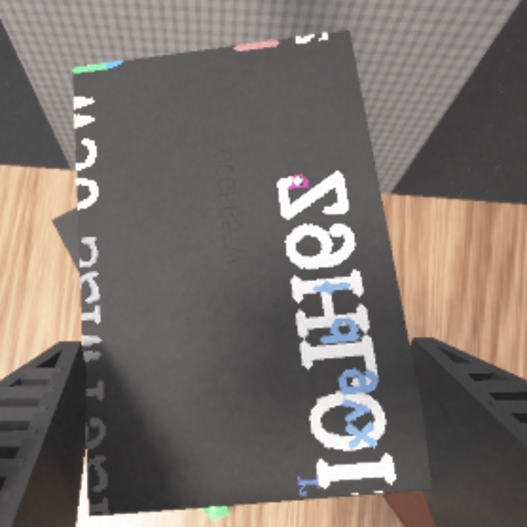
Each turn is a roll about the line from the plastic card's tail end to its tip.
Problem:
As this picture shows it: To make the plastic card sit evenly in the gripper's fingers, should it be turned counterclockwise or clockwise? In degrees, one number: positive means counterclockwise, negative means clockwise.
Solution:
-5.8

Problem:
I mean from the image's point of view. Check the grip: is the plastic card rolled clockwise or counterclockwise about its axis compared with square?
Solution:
Counterclockwise
